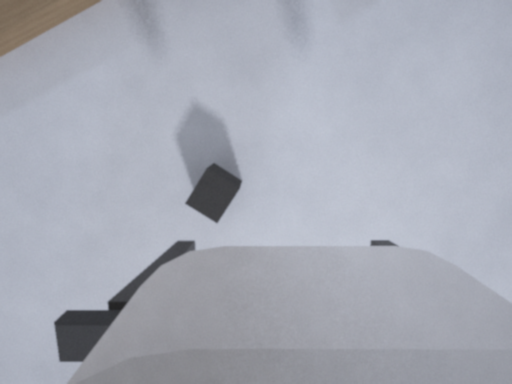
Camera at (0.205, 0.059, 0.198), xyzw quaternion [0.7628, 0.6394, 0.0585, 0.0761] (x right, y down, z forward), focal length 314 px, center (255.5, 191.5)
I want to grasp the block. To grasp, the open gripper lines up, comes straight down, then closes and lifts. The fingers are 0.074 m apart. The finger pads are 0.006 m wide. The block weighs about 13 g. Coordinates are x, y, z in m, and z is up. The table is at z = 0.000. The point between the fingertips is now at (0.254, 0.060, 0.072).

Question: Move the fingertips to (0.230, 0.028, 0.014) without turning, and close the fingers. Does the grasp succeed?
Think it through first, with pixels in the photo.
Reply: Open fingertips: (153, 183) and (277, 182)
Their height above the table: 0.014 m
Way in: clear.
The fingers overlap it by 0.014 m from their tips.
Width at the pads: 0.026 m
Once gripped, the pads press on it about 10° from head-on.
Weight: about 13 g
Center of mass: (215, 191), 0.006 m horizontally from the middle of where it's gripped
The pads can hold that.
Answer: Yes
